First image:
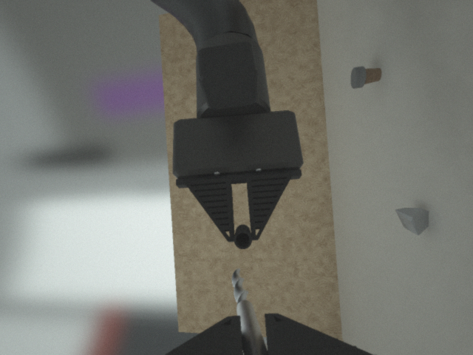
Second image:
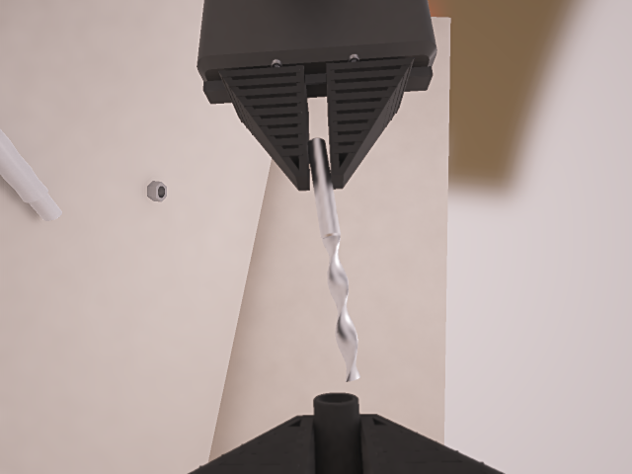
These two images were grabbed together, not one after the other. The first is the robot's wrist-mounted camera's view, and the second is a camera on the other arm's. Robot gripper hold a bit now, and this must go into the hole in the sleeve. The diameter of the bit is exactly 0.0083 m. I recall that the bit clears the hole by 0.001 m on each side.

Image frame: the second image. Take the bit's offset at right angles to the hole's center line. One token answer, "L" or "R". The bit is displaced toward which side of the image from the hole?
R
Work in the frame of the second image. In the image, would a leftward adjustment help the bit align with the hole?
Yes
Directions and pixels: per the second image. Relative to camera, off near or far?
Far
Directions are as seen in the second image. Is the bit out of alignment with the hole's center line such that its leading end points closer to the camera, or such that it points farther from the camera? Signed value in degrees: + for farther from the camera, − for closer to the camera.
+1
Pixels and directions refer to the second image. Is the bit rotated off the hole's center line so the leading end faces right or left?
right
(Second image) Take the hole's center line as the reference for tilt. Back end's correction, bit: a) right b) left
a
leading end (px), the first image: (236, 273)
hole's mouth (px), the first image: (242, 240)
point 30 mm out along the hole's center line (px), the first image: (242, 249)
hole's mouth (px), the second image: (335, 397)
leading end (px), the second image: (353, 379)
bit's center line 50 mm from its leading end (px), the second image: (332, 247)
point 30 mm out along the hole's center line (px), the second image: (331, 294)
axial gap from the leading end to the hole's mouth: 1 mm
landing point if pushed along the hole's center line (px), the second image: (353, 380)
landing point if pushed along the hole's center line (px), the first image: (236, 273)
